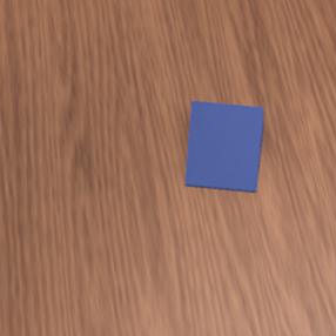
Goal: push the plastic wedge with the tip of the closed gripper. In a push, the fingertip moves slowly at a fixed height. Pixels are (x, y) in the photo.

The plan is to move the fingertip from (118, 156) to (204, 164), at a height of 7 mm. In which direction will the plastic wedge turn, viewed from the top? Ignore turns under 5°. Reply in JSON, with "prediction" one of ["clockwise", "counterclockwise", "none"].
{"prediction": "counterclockwise"}
